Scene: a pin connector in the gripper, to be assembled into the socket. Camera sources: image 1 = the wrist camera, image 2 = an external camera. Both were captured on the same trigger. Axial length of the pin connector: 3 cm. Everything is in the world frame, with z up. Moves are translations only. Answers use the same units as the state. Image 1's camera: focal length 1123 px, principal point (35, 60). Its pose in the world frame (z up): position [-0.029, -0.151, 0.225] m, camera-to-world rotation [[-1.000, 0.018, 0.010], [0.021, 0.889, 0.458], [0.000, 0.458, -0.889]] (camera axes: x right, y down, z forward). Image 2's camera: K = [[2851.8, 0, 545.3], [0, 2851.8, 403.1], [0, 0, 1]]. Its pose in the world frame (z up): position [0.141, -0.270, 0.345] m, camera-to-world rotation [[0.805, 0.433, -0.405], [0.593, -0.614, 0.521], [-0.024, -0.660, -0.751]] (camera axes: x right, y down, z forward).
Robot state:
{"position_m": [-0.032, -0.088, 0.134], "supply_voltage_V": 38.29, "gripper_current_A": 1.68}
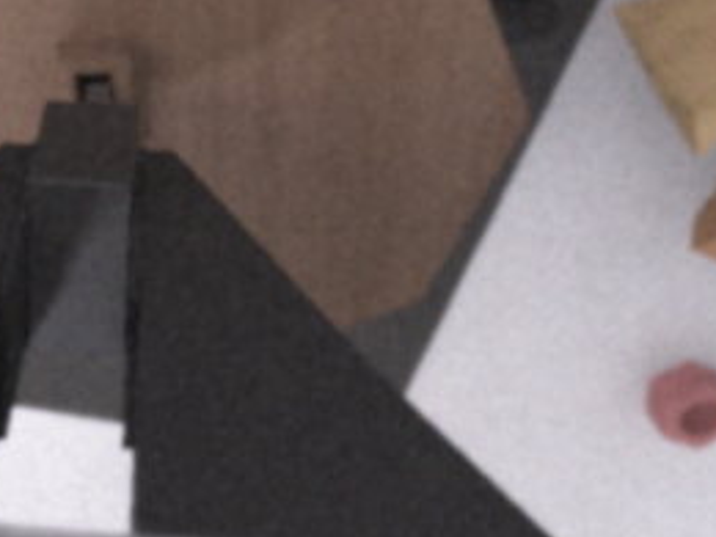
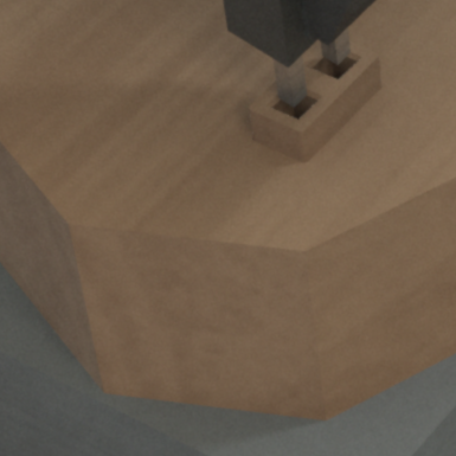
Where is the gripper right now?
[-0.032, -0.088, 0.134]
